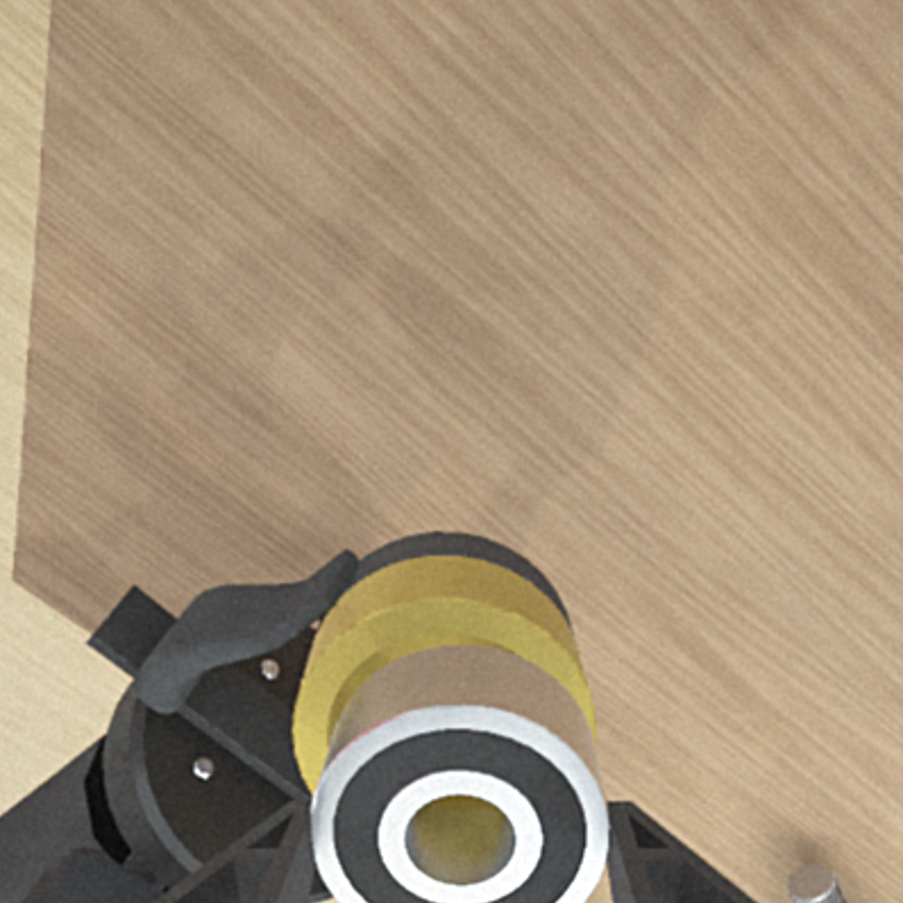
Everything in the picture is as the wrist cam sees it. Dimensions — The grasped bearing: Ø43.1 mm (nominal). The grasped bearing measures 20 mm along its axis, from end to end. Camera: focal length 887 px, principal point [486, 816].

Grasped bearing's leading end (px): [463, 769]
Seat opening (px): [446, 743]
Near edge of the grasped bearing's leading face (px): [462, 645]
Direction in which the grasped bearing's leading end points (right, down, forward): [0.00, -0.55, 0.84]
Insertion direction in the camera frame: [-0.04, -0.58, 0.82]
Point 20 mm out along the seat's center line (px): [446, 805]
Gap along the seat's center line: 19.6 mm
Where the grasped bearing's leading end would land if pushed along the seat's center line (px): [461, 711]
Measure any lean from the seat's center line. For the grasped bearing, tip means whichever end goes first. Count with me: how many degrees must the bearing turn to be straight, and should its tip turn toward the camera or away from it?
2 degrees, toward the camera.
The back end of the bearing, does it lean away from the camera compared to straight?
No
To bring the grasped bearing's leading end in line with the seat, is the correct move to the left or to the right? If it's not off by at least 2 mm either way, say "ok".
Left
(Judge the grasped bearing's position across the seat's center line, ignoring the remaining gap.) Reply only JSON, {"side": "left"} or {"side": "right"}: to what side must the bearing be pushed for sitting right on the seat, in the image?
{"side": "left"}
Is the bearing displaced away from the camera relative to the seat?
No
